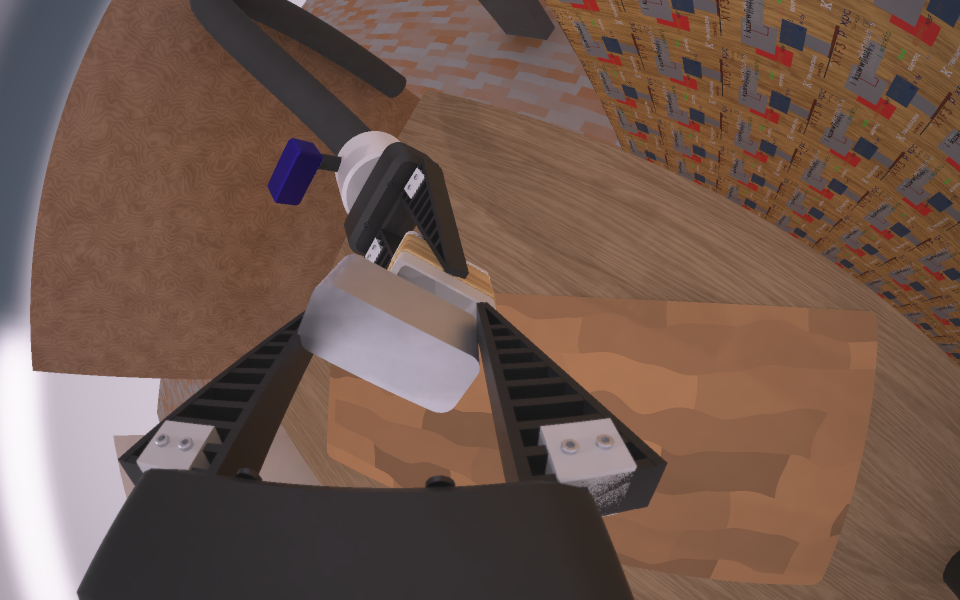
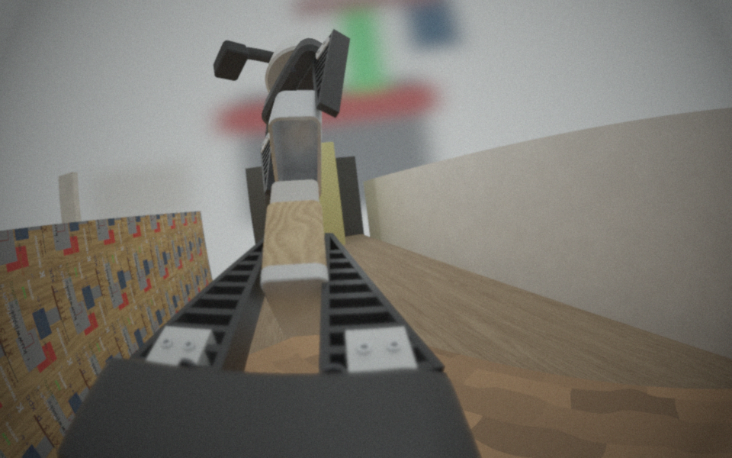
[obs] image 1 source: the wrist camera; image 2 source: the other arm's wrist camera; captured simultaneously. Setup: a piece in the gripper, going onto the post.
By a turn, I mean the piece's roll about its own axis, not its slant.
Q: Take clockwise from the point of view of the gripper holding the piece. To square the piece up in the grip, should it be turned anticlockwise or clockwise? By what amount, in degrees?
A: 30.4° anticlockwise

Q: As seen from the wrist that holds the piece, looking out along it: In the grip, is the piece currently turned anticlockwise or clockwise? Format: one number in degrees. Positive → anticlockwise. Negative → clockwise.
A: -30.4

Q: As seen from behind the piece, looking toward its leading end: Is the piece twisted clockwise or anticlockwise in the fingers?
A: clockwise

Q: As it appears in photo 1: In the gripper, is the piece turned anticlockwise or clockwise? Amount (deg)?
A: 30.4° clockwise
